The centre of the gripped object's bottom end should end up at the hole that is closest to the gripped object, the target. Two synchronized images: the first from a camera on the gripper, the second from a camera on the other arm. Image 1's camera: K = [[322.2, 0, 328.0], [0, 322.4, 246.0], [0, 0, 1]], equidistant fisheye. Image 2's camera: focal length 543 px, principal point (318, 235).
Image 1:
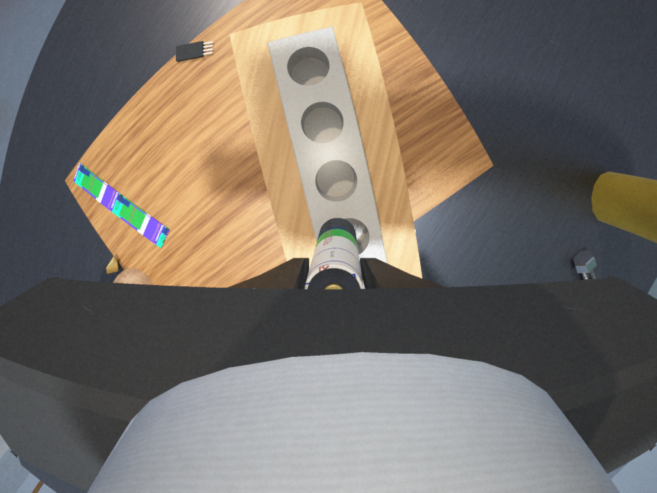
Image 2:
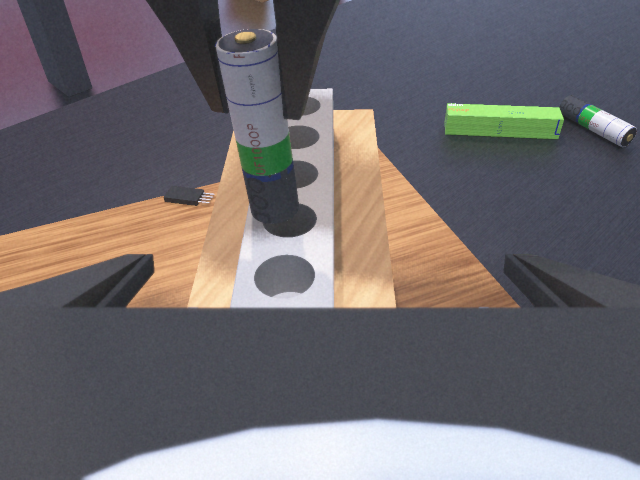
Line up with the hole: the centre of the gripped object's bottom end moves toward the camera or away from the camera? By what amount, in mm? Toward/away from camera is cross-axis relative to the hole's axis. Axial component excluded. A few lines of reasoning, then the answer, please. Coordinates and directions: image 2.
Image 2: tip at (275, 208), hole at (289, 219)
Image 1: tip at (337, 235), hole at (349, 237)
Let g be the gap along the axis, d the offset away from image 2's camera, and s the offset to the right in image 2
s ≈ -5.0 mm
In image 2 it looks 4.5 mm out along the axis: 0.77 g + 0.64 d + 0.01 s = 4.5
In image 1 it looks -2.5 mm out along the axis: 0.26 g - 0.96 d - 0.11 s = -2.5
Solving: g = 2.7 mm, d = 3.9 mm
Answer: 3.9 mm toward
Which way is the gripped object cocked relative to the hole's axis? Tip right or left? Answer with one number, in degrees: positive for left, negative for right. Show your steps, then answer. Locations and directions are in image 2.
Tip at (275, 208)
50 mm back along its center line: (253, 86)
If it were straight, that would be at (261, 85)
The difference has a component of 7.7 px left
At about 3.17 px/mm, that's 7.7 / 3.17 = 2.4 mm
Its tail end leans asin(2.4 / 50) = 3° that way, so its tip points right
Answer: -3
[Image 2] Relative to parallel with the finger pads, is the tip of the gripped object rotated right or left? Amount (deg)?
3° right
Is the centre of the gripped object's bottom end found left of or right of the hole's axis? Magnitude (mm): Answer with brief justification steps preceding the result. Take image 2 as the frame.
Tip at (275, 208), hole at (289, 219)
Gap along the axis ≈ 2.7 mm
Pushed straight in, it lands at (275, 214)
Its miss has a component of 13.3 px left
Scale that way ≈ 2.65 px/mm
Offset = 13.3 / 2.65 = 5.0 mm
Answer: 5.0 mm left
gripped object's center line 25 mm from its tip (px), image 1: (336, 251)
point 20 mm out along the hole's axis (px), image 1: (352, 249)
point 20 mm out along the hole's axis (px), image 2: (285, 175)
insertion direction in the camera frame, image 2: [0.03, 0.75, 0.66]
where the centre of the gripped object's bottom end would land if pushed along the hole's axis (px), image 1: (337, 234)
